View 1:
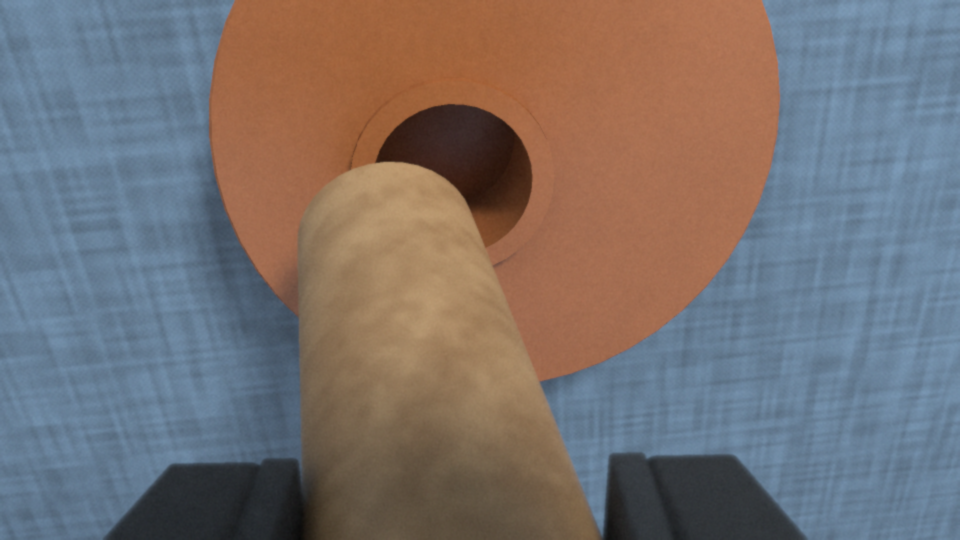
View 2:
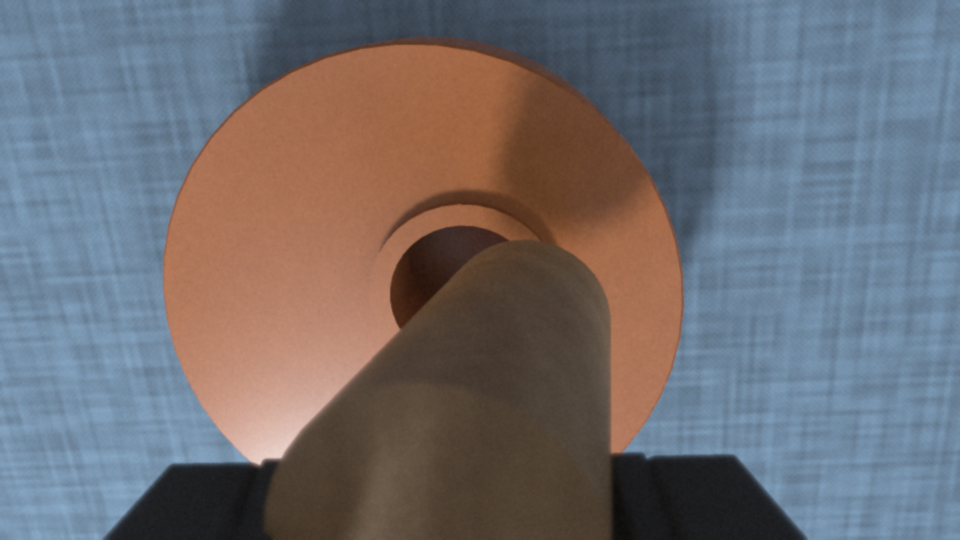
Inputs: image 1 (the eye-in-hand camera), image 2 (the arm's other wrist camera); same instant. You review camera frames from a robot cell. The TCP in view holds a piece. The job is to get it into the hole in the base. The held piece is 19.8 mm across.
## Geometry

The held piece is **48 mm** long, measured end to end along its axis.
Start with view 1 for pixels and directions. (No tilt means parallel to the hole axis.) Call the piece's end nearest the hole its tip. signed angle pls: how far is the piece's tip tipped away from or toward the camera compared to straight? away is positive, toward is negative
-7°
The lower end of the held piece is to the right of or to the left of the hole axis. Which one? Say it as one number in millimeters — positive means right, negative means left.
-8.2
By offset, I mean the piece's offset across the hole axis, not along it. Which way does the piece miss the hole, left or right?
left
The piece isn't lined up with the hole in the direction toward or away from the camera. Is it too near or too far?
Too far
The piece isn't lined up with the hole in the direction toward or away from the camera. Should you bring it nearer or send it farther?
Nearer
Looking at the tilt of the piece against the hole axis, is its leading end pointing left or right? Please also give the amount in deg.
Left, 7°
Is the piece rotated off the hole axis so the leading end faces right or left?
Left
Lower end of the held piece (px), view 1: (387, 242)
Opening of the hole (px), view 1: (453, 183)
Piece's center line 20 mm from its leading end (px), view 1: (411, 357)
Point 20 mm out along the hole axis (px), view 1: (464, 250)
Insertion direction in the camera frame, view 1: [-0.09, -0.45, 0.89]
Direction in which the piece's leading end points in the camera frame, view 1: [-0.20, -0.55, 0.81]
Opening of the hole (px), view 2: (464, 297)
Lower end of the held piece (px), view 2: (525, 322)
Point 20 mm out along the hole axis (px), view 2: (452, 362)
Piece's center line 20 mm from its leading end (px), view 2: (502, 379)
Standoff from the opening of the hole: 13.0 mm
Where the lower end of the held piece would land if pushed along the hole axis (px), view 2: (524, 284)
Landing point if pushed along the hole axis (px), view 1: (389, 199)
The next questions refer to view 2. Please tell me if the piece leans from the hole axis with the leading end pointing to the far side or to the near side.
Far side
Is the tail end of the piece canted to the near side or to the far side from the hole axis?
Near side
